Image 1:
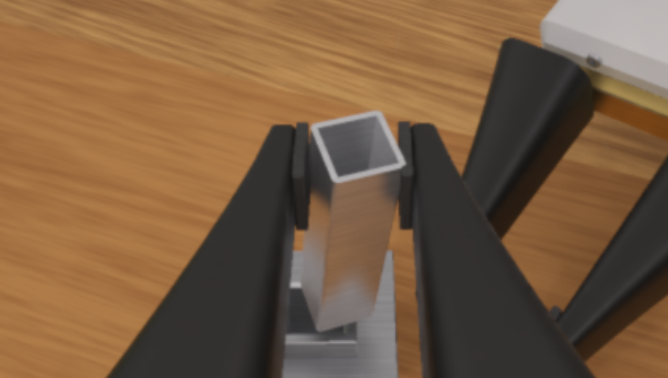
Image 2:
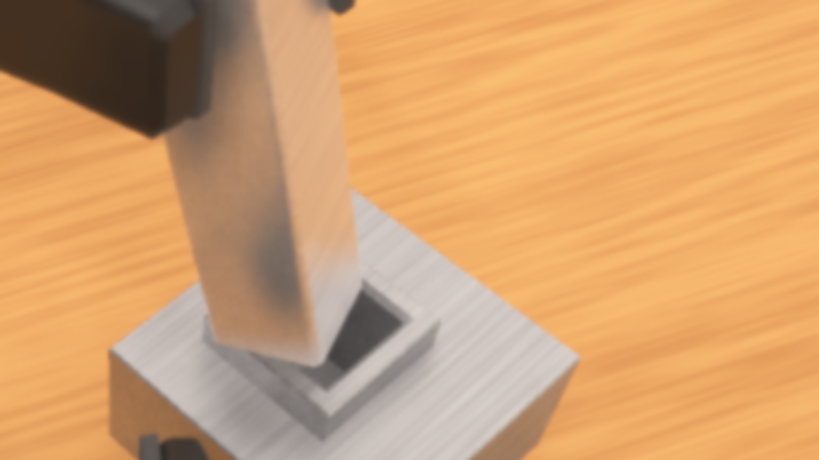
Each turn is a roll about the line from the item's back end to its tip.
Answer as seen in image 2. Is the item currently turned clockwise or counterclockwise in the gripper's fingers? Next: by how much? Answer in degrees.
Counterclockwise, 20°
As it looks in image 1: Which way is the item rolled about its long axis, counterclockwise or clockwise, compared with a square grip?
Counterclockwise
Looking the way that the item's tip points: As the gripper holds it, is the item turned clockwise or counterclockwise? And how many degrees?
Counterclockwise, 20°
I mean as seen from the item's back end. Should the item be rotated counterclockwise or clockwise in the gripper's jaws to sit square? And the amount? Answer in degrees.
Clockwise, 20°
